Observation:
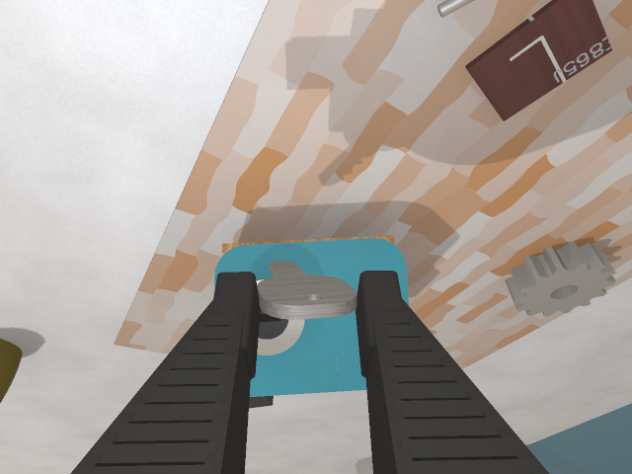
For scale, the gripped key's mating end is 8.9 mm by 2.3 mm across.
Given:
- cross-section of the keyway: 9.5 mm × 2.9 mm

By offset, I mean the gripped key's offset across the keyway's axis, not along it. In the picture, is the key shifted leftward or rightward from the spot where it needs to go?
It's shifted rightward.

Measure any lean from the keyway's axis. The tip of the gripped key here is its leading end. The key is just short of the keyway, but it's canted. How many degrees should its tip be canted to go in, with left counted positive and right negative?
-14°

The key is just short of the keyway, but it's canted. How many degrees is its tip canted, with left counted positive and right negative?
+14°

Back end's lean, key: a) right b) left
a

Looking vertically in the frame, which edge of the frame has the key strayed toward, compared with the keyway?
The top edge

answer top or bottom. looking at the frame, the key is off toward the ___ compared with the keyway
top

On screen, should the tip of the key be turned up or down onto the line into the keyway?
down

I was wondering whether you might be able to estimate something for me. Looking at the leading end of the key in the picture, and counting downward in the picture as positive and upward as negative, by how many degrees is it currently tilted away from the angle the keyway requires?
-11°
